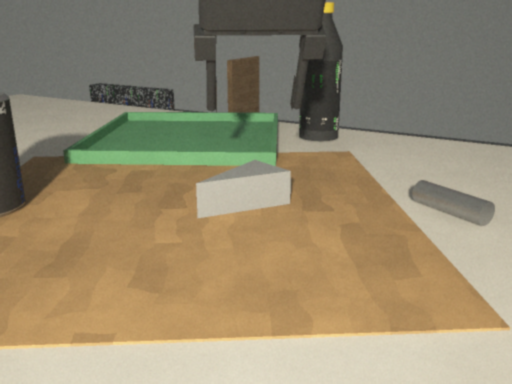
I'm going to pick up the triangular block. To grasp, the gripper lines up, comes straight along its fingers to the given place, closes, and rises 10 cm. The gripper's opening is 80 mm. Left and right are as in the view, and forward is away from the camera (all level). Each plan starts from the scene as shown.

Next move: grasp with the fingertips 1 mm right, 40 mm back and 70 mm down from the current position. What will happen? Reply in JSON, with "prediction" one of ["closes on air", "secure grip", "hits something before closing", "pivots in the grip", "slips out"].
{"prediction": "slips out"}

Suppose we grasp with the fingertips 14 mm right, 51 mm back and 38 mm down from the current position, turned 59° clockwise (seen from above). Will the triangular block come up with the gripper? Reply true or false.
false

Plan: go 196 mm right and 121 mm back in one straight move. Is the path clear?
Yes.

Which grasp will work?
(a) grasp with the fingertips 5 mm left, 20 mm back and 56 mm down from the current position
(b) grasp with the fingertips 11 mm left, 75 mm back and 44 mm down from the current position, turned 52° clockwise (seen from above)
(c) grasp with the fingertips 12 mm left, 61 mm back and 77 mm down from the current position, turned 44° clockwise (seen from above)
(c)

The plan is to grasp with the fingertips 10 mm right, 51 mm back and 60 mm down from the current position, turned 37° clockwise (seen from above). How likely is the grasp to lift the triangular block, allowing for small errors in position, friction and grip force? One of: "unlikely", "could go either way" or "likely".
likely

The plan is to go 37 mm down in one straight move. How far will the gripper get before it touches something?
All the way
